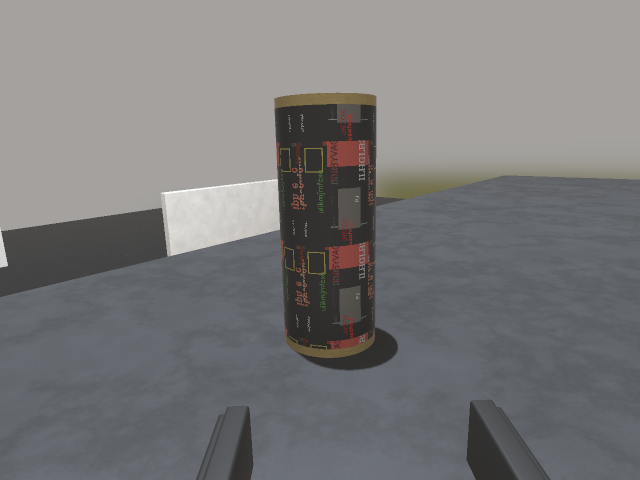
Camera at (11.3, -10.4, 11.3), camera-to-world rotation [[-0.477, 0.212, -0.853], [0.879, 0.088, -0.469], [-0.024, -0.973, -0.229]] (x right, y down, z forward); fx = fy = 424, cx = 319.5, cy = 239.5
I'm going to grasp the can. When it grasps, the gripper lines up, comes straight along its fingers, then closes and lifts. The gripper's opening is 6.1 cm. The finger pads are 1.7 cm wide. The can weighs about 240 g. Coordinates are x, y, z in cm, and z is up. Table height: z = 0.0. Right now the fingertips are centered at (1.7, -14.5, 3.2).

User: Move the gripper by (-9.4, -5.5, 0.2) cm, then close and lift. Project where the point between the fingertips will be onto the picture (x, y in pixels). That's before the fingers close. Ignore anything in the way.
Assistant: (335, 292)

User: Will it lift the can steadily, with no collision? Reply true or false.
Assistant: false
